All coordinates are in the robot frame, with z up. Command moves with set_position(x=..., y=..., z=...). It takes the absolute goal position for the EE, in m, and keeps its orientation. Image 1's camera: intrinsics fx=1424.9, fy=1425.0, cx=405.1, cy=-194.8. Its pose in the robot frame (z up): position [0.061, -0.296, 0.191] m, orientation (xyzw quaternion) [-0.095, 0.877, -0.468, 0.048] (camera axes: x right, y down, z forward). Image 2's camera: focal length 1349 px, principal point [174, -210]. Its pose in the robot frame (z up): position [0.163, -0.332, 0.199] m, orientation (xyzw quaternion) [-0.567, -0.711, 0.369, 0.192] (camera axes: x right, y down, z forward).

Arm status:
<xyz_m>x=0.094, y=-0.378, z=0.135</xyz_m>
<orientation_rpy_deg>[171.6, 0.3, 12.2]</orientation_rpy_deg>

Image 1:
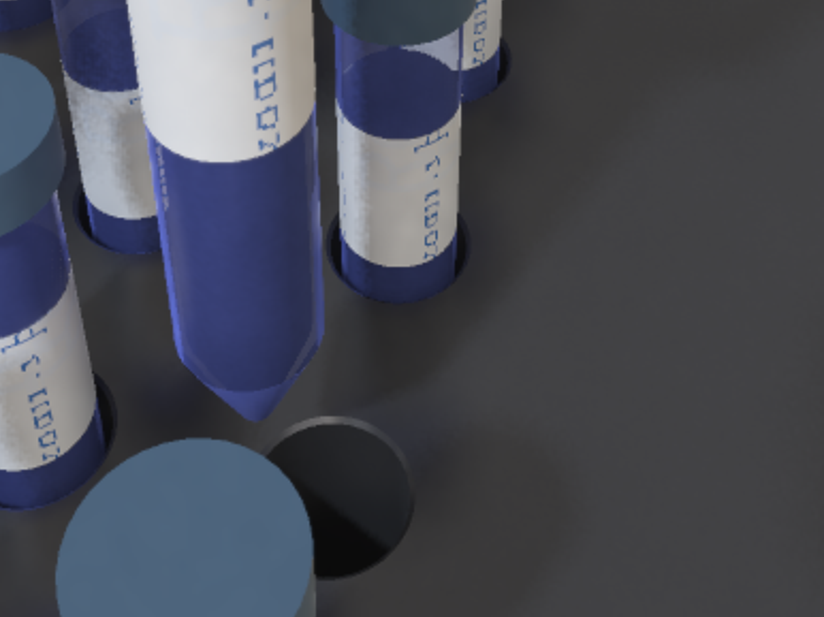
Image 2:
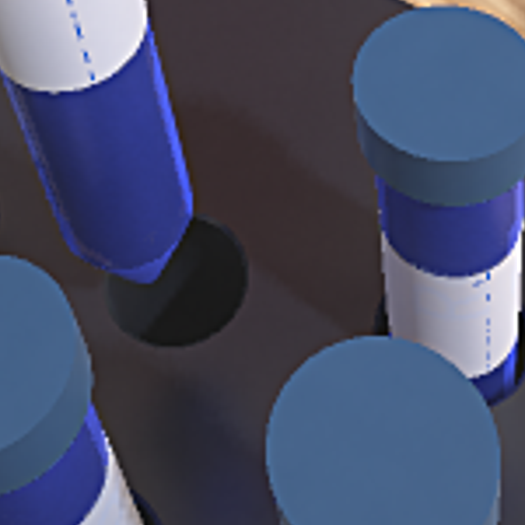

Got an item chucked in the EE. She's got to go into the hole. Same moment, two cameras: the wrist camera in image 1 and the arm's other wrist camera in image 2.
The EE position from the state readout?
x=0.094, y=-0.378, z=0.135
